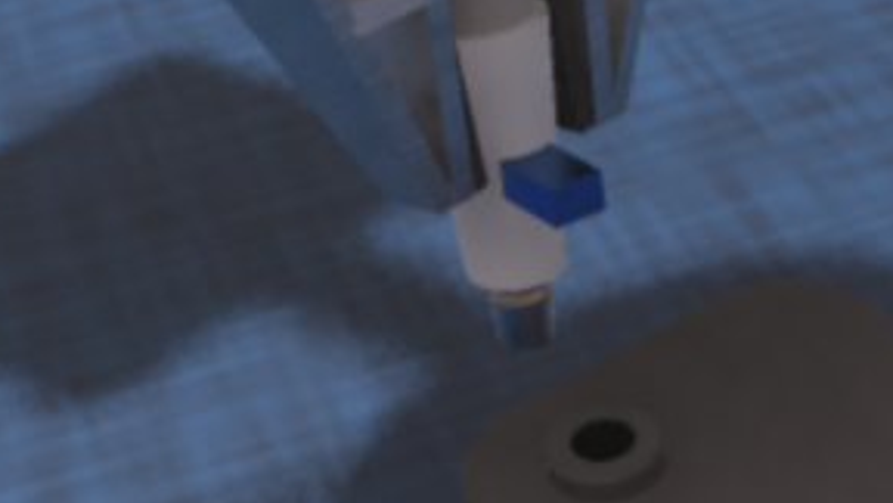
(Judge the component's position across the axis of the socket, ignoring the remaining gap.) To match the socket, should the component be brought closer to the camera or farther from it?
Closer
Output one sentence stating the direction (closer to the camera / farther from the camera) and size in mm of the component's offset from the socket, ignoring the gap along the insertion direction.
The component is 6 mm farther from the camera.
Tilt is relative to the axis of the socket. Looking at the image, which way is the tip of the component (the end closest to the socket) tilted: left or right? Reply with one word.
left
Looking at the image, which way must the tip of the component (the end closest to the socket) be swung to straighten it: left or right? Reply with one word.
right
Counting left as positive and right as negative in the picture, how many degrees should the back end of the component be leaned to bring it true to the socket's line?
2°
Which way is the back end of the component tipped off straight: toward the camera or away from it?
The back end is tipped away from the camera.
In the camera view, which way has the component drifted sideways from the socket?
To the left
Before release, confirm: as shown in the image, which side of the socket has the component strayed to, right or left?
Left
